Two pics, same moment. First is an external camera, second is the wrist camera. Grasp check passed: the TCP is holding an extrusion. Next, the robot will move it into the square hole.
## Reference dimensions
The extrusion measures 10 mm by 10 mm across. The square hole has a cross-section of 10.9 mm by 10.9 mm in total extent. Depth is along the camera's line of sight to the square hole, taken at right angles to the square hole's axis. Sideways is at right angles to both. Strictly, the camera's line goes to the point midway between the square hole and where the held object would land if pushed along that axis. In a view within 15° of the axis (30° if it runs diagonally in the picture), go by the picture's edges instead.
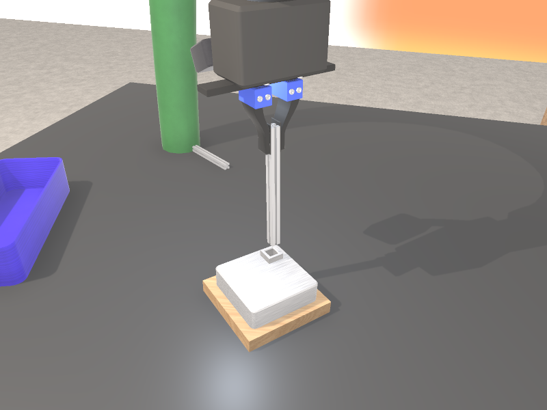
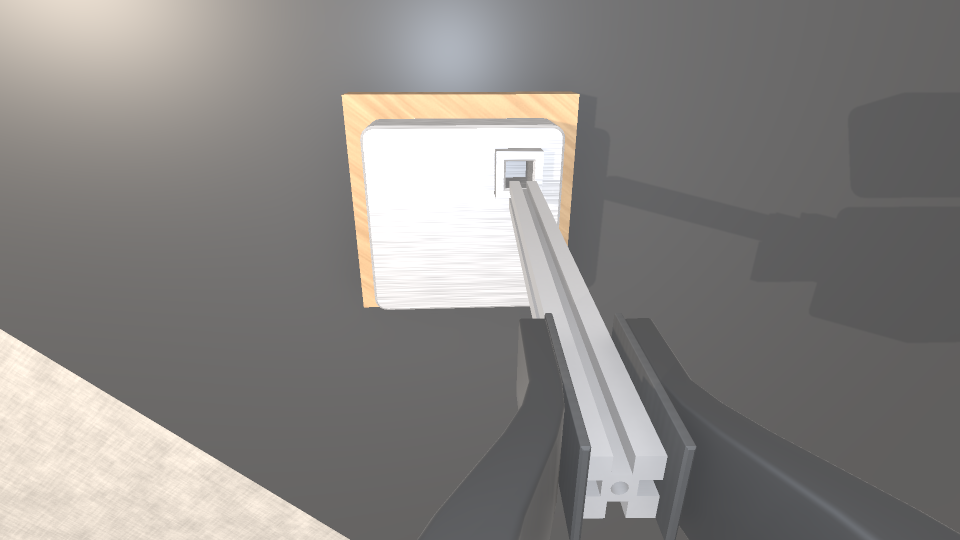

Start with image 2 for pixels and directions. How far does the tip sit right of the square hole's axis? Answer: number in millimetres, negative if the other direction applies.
-2.5
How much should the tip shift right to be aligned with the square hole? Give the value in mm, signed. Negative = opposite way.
2.5
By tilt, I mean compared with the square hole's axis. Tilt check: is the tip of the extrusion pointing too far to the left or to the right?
right
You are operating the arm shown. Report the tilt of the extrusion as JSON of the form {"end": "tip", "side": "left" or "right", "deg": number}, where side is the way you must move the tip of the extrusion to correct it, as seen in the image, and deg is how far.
{"end": "tip", "side": "left", "deg": 2}
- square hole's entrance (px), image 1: (271, 251)
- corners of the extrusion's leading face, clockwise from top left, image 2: (509, 181), (536, 181), (535, 207), (508, 207)
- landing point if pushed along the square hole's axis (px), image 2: (517, 184)
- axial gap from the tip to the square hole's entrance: 15.2 mm
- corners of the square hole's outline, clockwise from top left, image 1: (265, 250), (273, 247), (278, 252), (270, 255)
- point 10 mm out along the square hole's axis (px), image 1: (271, 244)
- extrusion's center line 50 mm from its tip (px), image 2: (537, 240)
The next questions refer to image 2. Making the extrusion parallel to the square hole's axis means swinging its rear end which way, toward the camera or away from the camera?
away
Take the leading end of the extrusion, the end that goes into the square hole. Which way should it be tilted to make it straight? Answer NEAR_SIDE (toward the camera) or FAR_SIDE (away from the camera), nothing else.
NEAR_SIDE
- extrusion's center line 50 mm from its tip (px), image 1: (273, 204)
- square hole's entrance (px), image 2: (519, 175)
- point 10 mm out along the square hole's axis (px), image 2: (522, 181)
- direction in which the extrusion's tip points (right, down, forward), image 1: [0.01, 0.84, 0.54]
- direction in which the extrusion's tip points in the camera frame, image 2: [-0.01, -0.40, 0.92]
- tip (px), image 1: (273, 242)
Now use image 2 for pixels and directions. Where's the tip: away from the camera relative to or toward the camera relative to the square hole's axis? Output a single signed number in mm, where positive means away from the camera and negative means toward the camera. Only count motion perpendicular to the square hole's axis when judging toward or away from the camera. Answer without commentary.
2.9
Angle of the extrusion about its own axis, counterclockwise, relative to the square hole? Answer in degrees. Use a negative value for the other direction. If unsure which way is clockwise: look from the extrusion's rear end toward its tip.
0
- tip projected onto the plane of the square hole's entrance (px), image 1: (273, 253)
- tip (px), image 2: (522, 194)
